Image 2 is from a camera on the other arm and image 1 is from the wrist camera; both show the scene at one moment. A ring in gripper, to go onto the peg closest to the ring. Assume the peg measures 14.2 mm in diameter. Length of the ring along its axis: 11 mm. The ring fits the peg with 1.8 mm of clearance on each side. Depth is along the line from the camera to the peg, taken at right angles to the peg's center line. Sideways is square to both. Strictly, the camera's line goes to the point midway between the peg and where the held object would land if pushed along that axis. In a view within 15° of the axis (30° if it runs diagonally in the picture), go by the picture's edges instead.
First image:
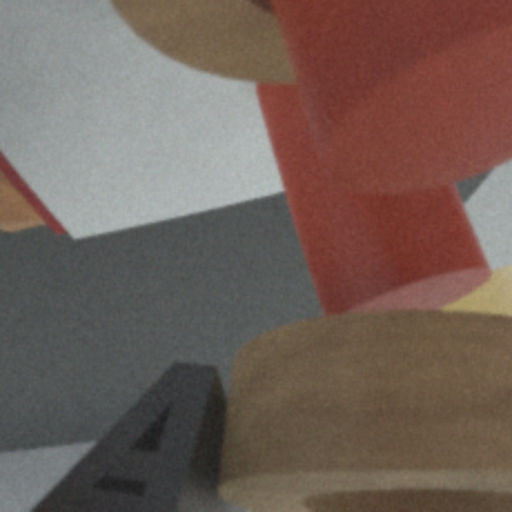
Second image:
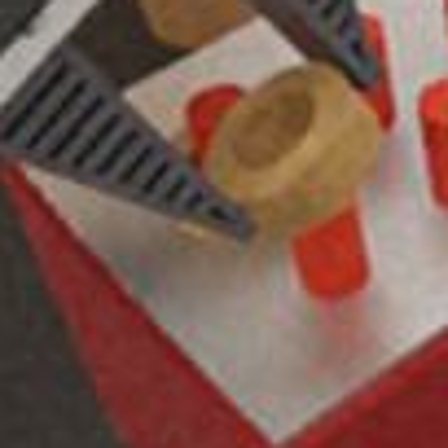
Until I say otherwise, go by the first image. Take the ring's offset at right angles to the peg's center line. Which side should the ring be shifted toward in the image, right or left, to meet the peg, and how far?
Right, 2 mm

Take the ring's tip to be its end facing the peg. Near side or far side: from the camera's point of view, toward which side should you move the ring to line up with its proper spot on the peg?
Near side

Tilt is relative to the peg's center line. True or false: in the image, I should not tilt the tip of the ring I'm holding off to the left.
False

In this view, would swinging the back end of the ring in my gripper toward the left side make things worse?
Yes

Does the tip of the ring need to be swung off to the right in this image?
No.

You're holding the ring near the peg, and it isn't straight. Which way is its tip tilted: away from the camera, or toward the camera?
away

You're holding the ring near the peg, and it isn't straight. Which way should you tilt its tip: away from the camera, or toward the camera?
toward

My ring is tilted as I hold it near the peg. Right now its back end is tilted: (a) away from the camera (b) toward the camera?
b
